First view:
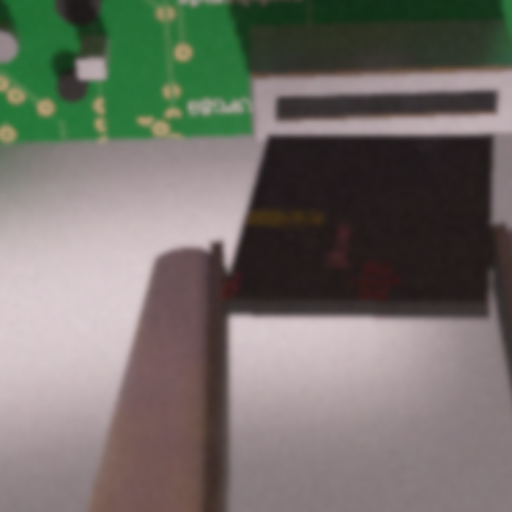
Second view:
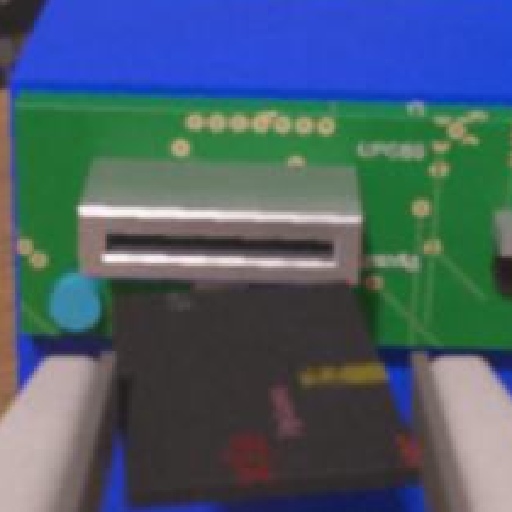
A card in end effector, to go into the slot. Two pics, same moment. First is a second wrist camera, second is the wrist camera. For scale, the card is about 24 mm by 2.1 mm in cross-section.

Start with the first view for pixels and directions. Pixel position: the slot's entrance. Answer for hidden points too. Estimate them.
(387, 105)
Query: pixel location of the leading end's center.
(380, 142)
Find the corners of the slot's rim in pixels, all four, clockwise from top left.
(275, 97), (497, 91), (496, 113), (276, 119)
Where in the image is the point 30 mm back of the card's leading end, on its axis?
(356, 297)
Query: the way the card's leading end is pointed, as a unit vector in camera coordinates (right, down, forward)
[0.05, -0.51, 0.86]
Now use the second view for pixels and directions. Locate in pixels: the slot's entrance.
(219, 249)
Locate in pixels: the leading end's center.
(230, 296)
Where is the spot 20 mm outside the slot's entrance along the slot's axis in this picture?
(212, 346)
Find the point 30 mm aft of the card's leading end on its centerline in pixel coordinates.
(273, 473)
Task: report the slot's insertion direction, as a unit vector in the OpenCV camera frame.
[0.00, -0.33, 0.94]
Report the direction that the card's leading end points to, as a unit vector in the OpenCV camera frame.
[-0.14, -0.32, 0.94]
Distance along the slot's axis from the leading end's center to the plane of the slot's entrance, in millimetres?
9.6 mm
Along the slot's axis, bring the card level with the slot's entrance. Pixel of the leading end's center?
(232, 252)
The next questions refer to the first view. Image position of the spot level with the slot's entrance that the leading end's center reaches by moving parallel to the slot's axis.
(374, 102)
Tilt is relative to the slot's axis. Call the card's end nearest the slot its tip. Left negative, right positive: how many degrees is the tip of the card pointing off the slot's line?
8°
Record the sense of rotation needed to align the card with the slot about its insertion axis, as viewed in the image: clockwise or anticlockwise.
clockwise
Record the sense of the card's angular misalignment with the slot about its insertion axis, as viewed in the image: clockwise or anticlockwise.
anticlockwise
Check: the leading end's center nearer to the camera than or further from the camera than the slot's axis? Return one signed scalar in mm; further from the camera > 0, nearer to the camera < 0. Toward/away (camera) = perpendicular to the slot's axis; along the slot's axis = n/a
-0.6
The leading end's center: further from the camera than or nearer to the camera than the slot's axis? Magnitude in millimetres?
Nearer, 0.6 mm
